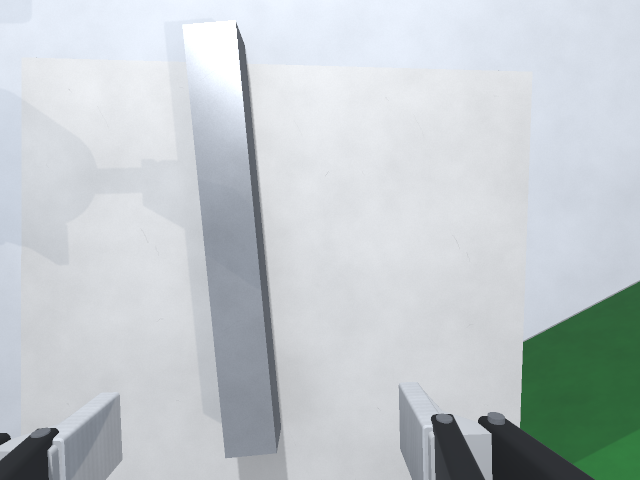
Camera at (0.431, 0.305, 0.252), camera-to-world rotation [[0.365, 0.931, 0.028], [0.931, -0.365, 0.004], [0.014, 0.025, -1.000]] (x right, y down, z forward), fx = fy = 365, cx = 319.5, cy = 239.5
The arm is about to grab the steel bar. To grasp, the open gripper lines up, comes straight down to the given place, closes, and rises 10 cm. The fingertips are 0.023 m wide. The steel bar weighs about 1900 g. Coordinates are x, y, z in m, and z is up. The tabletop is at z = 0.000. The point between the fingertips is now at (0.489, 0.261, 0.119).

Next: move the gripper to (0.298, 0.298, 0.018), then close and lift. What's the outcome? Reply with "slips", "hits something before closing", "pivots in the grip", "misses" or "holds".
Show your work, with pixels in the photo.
Open fingertips: (145, 40) and (307, 36)
Their height above the table: 0.018 m
Way in: clear.
The fingers overlap it by 0.011 m from their tips.
Width at the pads: 0.032 m
Once gripped, the pads press on it head-on.
Weight: about 1900 g
Center of mass: (235, 241), 0.127 m horizontally from the middle of where it's gripped
That's more twist than the pads can resist.
Answer: pivots in the grip

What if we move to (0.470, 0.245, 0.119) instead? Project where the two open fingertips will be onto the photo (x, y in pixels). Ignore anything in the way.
(60, 396) and (339, 386)

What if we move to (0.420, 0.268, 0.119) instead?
(66, 244) and (348, 236)
